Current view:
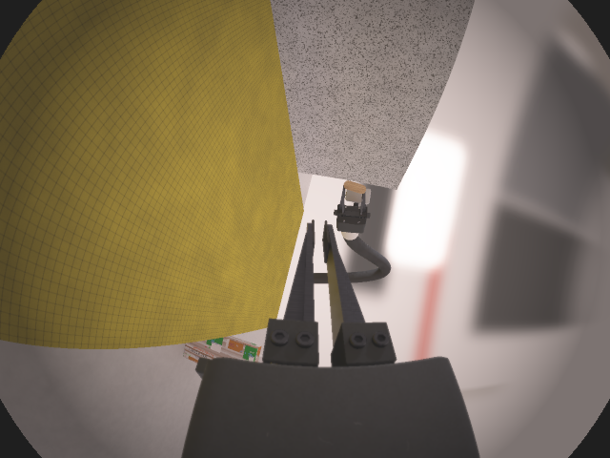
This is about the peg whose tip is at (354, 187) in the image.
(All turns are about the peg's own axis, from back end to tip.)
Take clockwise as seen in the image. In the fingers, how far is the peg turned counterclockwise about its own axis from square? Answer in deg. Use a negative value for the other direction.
-13
